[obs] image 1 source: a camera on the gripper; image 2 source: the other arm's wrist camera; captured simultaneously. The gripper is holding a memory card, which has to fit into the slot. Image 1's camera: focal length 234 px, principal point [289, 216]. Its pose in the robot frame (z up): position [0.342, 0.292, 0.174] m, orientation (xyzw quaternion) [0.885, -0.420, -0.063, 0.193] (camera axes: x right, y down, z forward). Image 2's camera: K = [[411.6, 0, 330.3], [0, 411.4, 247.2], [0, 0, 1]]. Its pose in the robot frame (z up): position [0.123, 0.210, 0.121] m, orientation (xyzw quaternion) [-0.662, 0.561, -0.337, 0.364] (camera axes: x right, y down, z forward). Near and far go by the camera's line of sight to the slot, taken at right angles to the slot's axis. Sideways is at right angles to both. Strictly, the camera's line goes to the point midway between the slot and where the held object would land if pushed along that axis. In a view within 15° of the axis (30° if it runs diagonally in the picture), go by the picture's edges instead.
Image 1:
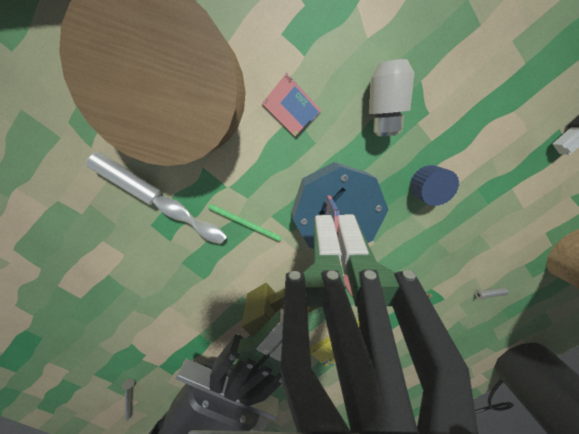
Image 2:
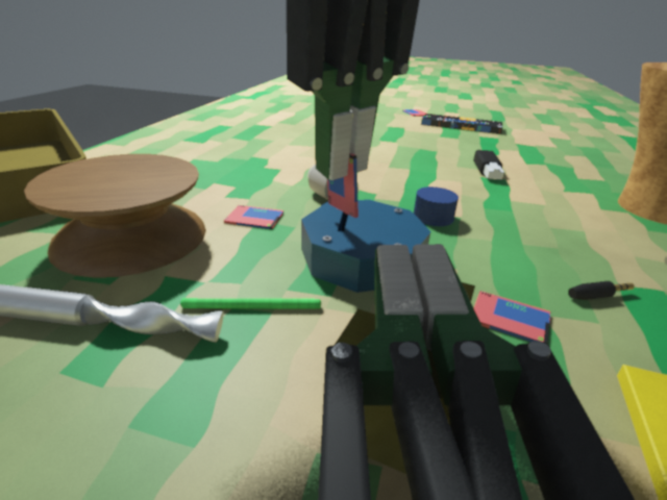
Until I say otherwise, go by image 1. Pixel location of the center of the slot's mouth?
[331, 202]

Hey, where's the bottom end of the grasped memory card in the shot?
[328, 212]

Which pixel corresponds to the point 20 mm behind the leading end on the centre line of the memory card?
[333, 223]

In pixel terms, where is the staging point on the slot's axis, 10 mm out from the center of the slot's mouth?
[334, 207]

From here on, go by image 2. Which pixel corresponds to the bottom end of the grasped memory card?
[342, 210]

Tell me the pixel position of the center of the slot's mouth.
[343, 220]

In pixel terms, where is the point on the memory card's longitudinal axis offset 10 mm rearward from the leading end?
[342, 192]

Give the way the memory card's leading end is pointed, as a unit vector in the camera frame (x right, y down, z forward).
[0.06, 0.87, 0.49]

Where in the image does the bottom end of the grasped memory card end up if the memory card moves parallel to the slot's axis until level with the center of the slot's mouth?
[342, 225]

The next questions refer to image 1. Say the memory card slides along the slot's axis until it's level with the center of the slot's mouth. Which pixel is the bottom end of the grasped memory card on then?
[326, 208]

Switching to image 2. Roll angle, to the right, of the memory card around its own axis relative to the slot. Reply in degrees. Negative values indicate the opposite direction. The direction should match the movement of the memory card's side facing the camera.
+42.3

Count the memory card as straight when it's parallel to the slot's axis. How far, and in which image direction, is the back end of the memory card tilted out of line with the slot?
5.7° to the left

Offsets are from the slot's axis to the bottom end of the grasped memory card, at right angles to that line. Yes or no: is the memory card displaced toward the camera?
Yes

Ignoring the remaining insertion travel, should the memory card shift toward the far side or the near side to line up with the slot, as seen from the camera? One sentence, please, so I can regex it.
It should shift toward the far side.

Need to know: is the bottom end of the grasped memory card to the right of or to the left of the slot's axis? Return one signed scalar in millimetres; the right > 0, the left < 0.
-1

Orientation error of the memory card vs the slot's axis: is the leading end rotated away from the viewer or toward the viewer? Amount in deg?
Toward, 0.8°
